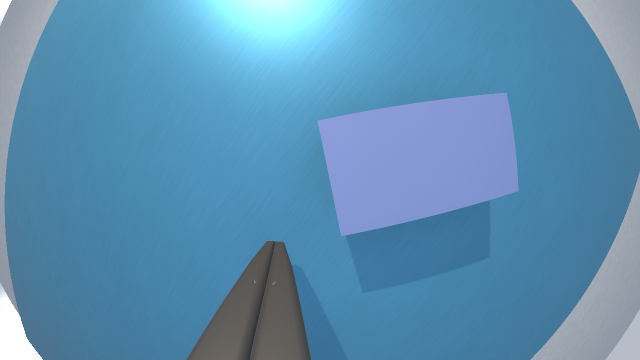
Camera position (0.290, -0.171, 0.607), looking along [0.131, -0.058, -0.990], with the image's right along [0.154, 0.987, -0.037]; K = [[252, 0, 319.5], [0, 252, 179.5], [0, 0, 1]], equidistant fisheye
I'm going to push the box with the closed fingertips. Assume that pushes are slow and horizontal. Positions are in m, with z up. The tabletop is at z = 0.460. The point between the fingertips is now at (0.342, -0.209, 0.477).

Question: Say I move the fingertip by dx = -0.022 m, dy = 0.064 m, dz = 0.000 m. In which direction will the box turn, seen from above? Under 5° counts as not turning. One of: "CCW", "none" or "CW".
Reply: CCW
